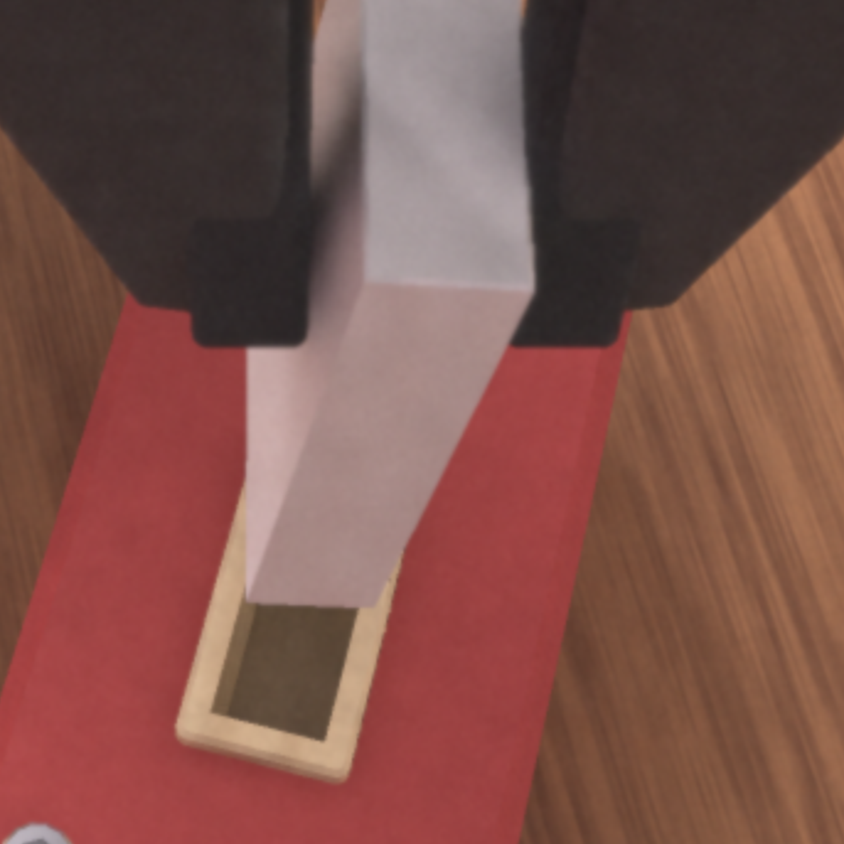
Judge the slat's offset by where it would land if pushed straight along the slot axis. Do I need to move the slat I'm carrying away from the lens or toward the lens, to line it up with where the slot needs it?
I need to move it away from the lens.
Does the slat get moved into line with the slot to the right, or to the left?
right
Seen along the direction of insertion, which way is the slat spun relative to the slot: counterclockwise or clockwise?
It's spun counterclockwise.
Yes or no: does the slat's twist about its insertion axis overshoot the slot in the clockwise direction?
No
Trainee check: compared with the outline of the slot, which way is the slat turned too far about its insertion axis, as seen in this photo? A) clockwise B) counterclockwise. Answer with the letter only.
B
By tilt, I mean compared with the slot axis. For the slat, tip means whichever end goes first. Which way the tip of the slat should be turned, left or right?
It should be turned to the right.
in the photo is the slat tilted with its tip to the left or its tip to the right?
left
